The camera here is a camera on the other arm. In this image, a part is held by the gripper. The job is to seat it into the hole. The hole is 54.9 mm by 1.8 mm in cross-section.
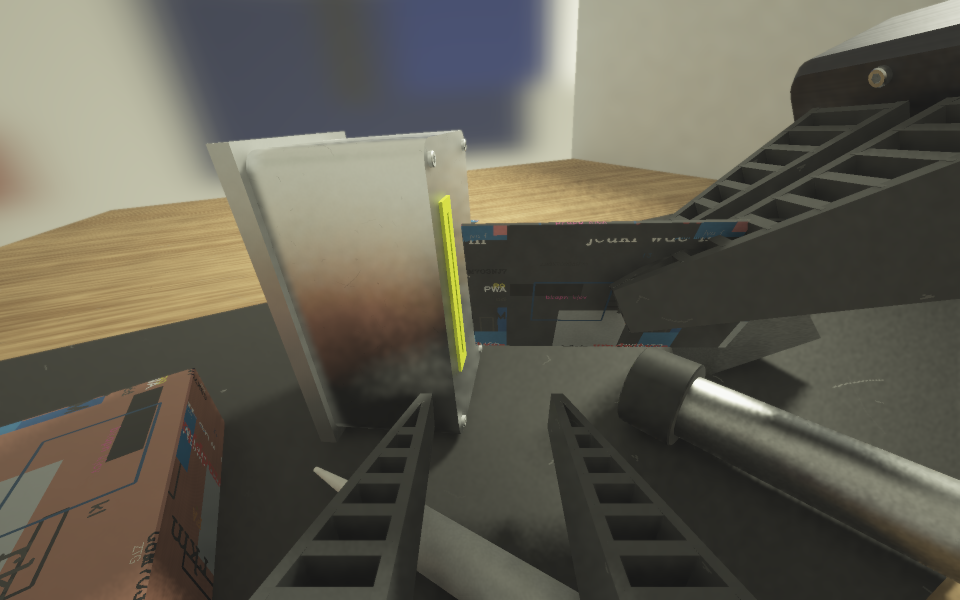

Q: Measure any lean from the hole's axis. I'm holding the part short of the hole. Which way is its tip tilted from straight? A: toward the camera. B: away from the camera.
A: A

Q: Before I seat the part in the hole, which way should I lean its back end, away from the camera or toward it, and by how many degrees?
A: Toward the camera, by 4.6 degrees.

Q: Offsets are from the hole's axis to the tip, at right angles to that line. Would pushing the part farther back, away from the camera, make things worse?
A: No

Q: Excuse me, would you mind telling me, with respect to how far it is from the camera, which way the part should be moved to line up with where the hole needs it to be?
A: Farther from the camera

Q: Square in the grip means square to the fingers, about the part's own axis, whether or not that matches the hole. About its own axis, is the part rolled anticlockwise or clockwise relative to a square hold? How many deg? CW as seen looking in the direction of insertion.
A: Anticlockwise, 25.2 deg

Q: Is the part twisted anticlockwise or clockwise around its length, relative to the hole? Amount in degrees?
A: Anticlockwise, 23.0 deg

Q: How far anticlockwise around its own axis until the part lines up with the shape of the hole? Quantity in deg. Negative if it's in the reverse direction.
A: -23.0
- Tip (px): (469, 296)
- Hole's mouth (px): (456, 290)
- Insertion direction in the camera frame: [-0.99, 0.00, 0.15]
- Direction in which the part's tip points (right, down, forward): [-1.00, 0.00, 0.07]
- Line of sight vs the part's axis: 84.1 deg
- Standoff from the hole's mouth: 8.0 mm
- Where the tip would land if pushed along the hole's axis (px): (443, 296)
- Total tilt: 4.6 deg
